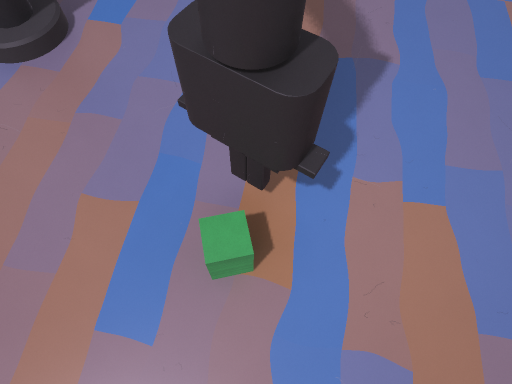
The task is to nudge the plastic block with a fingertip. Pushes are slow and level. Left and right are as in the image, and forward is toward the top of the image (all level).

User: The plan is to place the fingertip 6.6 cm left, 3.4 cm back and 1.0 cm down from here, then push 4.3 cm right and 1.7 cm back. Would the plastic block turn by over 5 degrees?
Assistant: Yes
